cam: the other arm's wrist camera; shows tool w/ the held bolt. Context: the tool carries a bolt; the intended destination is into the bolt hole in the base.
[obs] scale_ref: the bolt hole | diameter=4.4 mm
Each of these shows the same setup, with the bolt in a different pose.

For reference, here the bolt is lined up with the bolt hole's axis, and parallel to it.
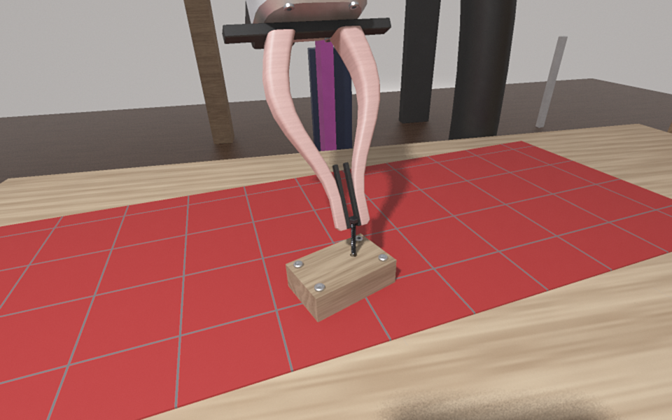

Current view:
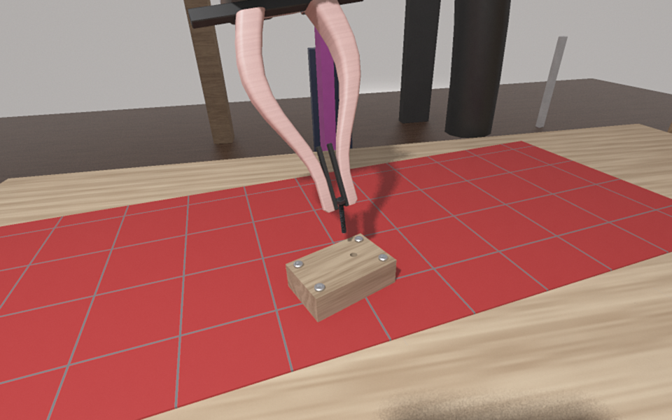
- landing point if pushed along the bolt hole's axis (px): (344, 247)

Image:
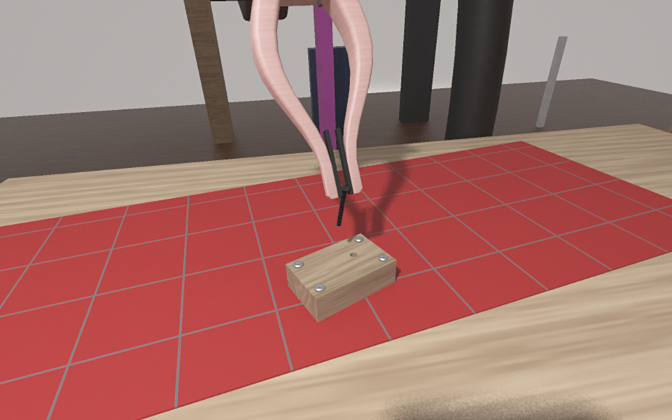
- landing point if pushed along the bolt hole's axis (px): (339, 255)
